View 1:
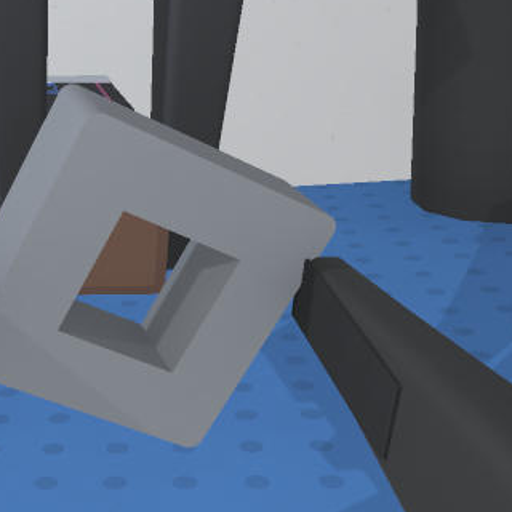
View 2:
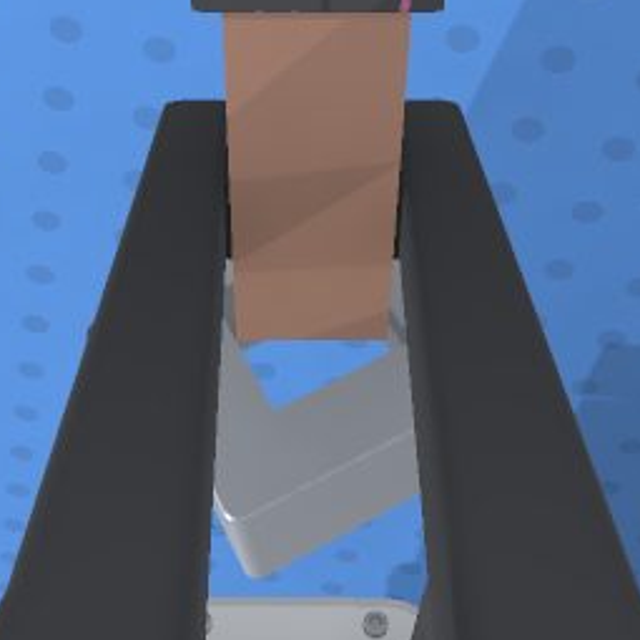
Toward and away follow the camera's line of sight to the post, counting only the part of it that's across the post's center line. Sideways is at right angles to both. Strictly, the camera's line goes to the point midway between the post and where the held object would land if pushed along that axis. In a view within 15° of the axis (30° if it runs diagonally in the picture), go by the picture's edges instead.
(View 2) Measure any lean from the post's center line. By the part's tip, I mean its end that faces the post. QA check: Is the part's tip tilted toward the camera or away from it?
The tip is tilted 5° toward the camera.
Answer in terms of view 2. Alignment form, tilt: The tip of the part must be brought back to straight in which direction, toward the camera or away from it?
The tip must be brought back 5° away from the camera.
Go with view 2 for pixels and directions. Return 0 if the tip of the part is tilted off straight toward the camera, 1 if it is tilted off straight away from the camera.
0
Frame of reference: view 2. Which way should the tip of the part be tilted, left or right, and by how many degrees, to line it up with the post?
Right, 7 degrees
